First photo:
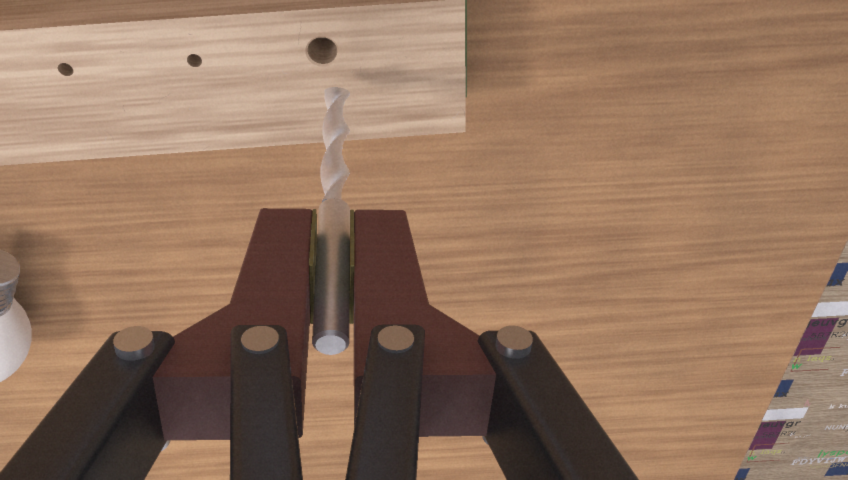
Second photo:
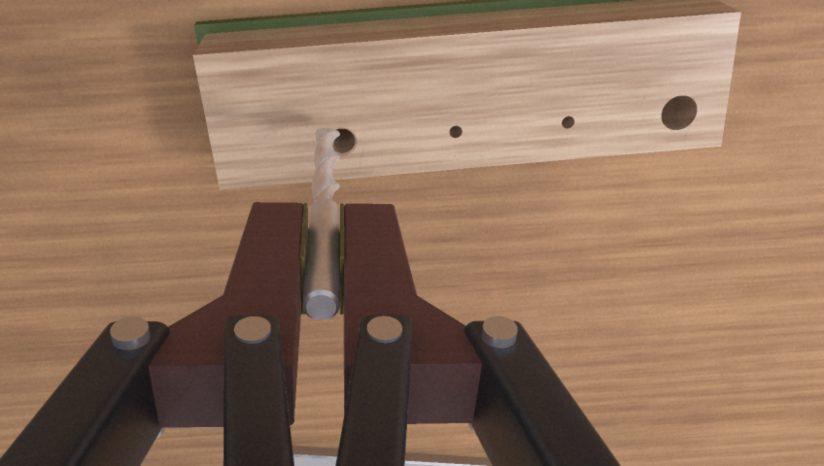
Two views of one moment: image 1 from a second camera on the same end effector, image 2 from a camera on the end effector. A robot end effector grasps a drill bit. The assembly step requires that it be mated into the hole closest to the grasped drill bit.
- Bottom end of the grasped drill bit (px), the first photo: (337, 92)
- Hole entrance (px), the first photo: (322, 51)
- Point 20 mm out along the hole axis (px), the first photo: (319, 103)
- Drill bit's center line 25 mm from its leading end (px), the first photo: (335, 165)
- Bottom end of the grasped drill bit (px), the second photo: (327, 133)
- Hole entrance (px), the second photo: (341, 141)
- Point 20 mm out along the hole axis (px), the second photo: (342, 177)
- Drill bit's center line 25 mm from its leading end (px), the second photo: (325, 181)
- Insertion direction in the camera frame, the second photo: [-0.08, -0.48, 0.87]
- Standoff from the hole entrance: 8 mm
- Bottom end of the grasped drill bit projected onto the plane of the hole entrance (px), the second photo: (328, 120)
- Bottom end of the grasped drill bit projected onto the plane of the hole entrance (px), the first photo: (337, 73)
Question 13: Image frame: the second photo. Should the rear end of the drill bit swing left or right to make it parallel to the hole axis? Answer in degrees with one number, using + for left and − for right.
0
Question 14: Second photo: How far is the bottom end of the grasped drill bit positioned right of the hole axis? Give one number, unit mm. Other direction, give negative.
-3
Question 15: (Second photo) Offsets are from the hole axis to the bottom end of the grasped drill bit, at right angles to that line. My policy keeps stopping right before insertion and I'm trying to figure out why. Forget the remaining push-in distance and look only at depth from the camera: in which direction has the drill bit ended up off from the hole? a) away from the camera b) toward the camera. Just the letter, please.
b
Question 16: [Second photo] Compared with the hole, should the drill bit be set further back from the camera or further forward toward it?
Further back
